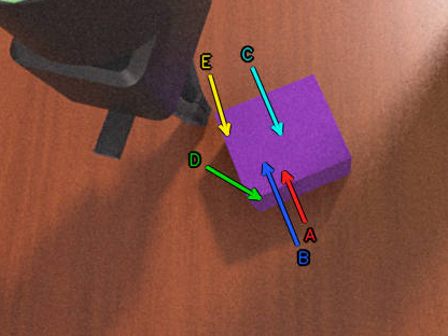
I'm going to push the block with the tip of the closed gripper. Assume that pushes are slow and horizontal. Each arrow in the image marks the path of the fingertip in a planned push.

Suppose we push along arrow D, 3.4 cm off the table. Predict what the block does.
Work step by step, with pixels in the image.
The push goes from (207, 167) to (259, 197).
In the image, it goes mostly right.
The center of mass is at (286, 145). Projected to the push's height, it's at (283, 139).
The push's line passes below the center of mass.
Pushing right, below the center of mass, turns it counterclockwise.
Answer: It slides, and turns counterclockwise by about 20° (seen from above).
